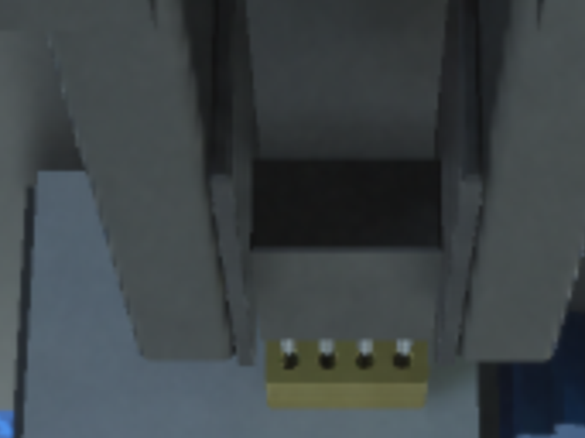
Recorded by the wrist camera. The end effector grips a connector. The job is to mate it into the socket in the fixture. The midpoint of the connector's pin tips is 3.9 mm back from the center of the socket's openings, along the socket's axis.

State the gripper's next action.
It's lined up and straight, so guide it straight in.
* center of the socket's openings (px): (346, 341)
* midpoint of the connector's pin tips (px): (346, 328)
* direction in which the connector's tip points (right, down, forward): [0.00, 0.33, 0.94]
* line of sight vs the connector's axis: 20°
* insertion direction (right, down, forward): [0.00, 0.33, 0.94]
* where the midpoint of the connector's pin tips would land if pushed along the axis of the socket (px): (346, 342)
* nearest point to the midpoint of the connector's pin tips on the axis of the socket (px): (346, 327)
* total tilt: 0°
